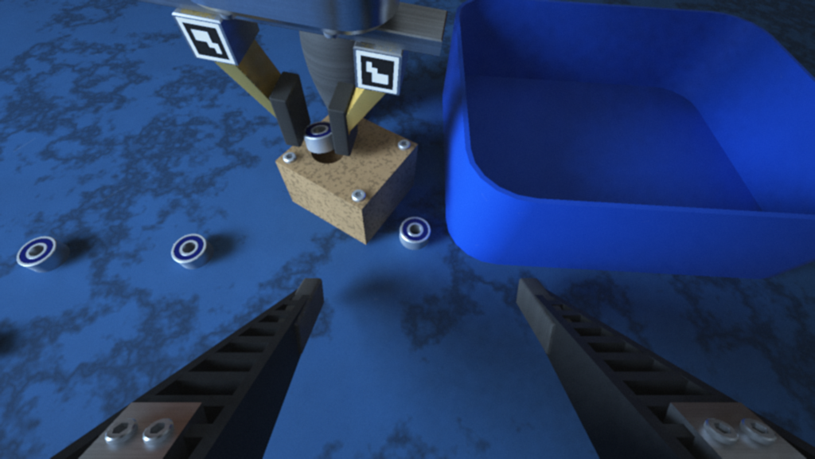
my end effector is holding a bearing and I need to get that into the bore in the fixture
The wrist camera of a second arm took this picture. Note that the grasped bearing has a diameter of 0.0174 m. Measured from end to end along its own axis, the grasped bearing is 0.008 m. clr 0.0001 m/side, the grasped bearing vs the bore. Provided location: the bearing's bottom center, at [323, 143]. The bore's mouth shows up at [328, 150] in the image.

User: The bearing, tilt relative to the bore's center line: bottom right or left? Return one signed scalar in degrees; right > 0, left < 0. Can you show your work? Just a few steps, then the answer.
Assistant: Bottom at [323, 143]
10 mm back along its center line: [318, 126]
If it were straight, that would be at [319, 129]
The difference has a component of 0.8 px left
At about 2.01 px/mm, that's 0.8 / 2.01 = 0.4 mm
Its upper end leans asin(0.4 / 10) = 2° that way, so its bottom points right
So: 2

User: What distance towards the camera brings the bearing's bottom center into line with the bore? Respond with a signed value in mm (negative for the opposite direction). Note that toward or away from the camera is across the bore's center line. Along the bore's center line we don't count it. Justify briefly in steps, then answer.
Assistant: Bottom at [323, 143], bore at [328, 150]
Gap along the axis ≈ 3.1 mm
Pushed straight in, it lands at [324, 148]
Its miss has a component of 3.3 px away from the camera
Scale that way ≈ 1.35 px/mm
Offset = 3.3 / 1.35 = 2.4 mm
So: 2.4

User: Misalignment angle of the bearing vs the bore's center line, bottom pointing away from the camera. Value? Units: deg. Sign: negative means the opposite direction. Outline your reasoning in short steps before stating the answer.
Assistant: Bottom at [323, 143]
10 mm back along its center line: [318, 126]
If it were straight, that would be at [319, 129]
The difference has a component of 3.1 px away from the camera
At about 1.36 px/mm, that's 3.1 / 1.36 = 2.3 mm
Its upper end leans asin(2.3 / 10) = 13° that way, so its bottom points towards the camera
So: -13
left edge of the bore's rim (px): [311, 153]
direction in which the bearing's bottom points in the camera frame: [0.06, 0.67, 0.74]
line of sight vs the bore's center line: 46°
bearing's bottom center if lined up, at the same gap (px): [327, 146]
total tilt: 13°
